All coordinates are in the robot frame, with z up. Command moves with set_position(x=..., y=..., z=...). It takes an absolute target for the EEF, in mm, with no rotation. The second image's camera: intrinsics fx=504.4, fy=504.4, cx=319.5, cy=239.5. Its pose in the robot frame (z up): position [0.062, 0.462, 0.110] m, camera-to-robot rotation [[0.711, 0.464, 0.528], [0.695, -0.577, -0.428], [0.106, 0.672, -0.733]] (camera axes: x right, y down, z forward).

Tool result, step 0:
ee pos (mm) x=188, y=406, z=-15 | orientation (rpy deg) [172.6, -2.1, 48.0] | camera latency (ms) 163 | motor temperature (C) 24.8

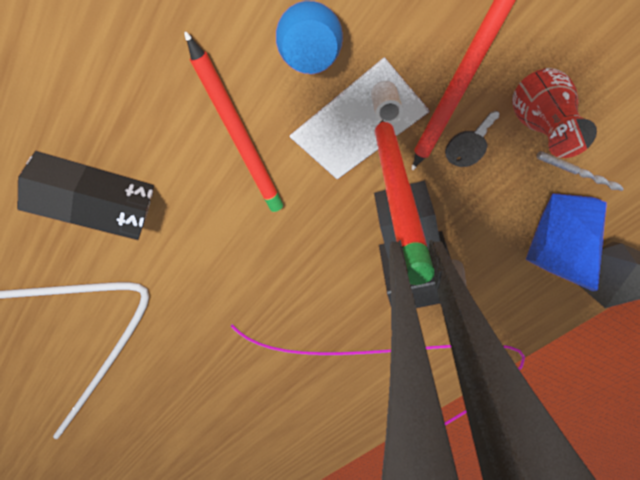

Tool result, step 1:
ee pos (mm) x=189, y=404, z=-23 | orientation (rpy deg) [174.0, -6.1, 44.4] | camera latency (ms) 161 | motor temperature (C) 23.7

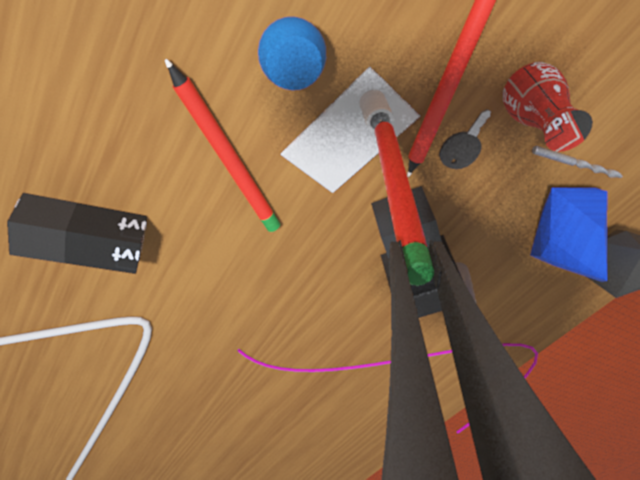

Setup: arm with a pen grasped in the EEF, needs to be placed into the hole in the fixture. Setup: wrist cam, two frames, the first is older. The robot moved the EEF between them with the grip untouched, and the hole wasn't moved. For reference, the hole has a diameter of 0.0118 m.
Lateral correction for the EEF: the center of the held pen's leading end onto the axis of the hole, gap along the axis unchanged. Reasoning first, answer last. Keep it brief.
Now at x=189, y=404, z=-23
Move by x=1, y=-2, z=0
x: 189 + 1 = 190
y: 404 - 2 = 402
z: -23 + 0 = -23
So: set_position(x=190, y=402, z=-23)
